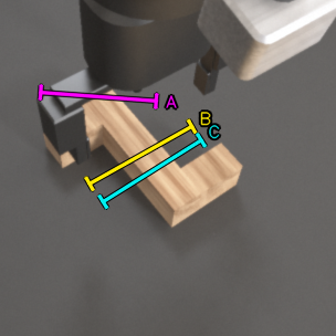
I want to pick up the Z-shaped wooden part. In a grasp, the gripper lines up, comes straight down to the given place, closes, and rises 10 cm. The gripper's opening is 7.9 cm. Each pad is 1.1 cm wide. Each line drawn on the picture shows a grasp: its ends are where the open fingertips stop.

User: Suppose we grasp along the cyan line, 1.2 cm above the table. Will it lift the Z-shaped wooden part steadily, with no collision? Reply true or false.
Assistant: true
